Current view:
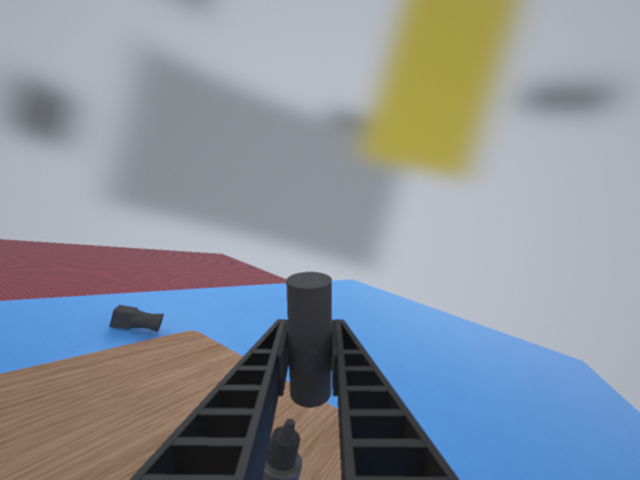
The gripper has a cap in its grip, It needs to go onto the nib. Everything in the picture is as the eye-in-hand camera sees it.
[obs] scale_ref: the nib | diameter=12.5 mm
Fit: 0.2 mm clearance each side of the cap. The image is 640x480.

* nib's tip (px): [290, 421]
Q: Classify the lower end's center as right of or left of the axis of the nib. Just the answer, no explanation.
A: right
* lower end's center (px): [310, 392]
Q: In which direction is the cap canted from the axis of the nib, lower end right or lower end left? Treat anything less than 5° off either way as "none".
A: right
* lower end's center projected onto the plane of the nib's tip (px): [301, 424]
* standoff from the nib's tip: 13.3 mm
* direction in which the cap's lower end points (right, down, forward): [0.00, 0.97, 0.25]
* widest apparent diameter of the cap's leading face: 41 px
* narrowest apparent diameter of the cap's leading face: 30 px
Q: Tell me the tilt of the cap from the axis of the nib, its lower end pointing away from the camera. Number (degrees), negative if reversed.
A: 13
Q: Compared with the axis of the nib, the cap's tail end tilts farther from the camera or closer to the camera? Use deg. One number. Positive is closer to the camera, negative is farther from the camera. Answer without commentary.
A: 13
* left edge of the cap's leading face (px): [290, 390]
